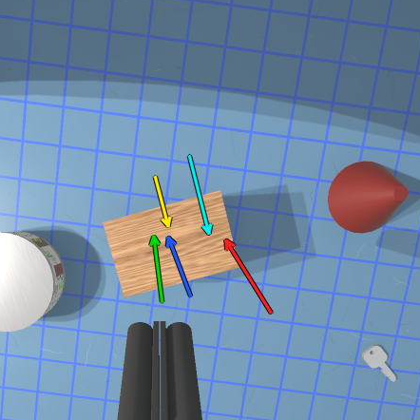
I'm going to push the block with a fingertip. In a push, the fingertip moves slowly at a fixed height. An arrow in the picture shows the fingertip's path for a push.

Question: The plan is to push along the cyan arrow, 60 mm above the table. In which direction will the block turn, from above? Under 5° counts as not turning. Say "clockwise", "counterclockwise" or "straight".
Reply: clockwise
